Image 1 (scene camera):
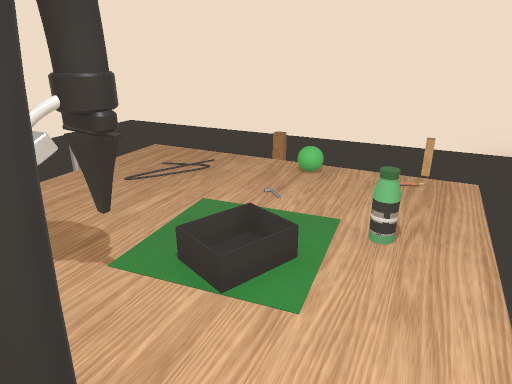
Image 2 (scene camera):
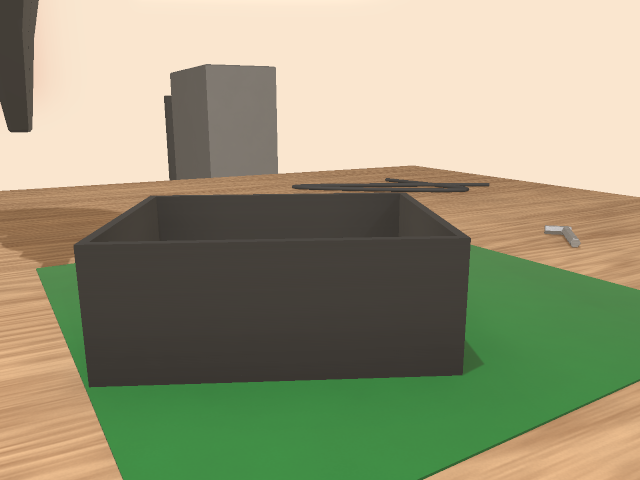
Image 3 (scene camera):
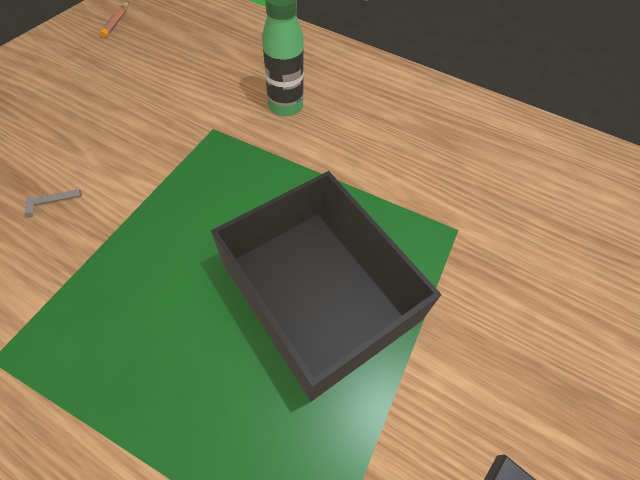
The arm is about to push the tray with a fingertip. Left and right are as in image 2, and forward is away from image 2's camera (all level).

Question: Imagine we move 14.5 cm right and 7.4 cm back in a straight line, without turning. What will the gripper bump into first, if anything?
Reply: Nothing
